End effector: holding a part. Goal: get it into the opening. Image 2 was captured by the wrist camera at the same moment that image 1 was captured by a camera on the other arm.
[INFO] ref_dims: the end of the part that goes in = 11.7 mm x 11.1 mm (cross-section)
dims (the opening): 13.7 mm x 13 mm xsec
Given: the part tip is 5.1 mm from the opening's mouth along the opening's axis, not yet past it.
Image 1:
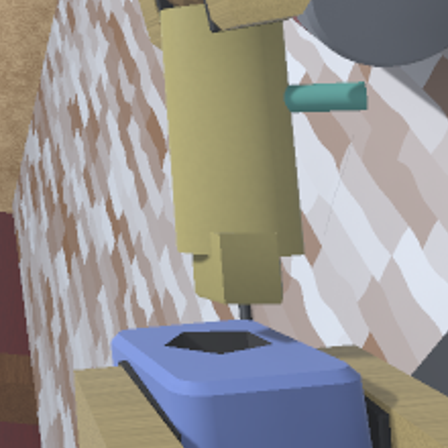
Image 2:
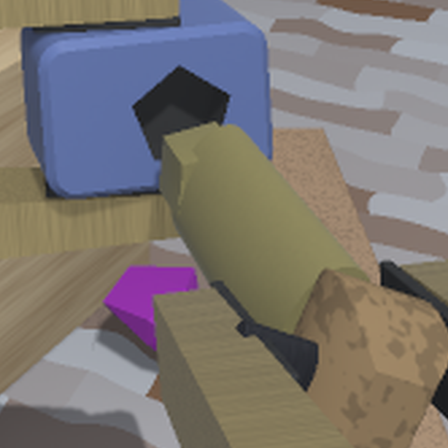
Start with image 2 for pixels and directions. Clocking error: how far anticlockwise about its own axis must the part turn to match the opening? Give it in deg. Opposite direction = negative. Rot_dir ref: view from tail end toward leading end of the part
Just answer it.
26

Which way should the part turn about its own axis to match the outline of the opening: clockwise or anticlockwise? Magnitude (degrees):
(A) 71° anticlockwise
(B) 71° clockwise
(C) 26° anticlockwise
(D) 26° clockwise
C

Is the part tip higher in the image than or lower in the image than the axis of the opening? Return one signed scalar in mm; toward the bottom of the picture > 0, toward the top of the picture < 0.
4

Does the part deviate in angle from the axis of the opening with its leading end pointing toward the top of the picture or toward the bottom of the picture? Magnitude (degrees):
3° up

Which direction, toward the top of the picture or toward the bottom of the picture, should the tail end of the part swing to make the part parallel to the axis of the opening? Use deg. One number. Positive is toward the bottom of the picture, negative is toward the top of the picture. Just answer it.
-3
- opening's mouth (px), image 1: (216, 341)
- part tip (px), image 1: (243, 298)
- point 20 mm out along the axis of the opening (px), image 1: (196, 187)
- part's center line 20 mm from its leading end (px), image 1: (230, 146)
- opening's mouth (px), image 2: (182, 116)
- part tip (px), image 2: (196, 161)
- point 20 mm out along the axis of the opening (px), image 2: (233, 176)
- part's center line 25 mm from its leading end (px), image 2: (268, 262)
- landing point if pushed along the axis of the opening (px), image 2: (184, 146)
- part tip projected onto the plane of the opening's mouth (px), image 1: (248, 338)
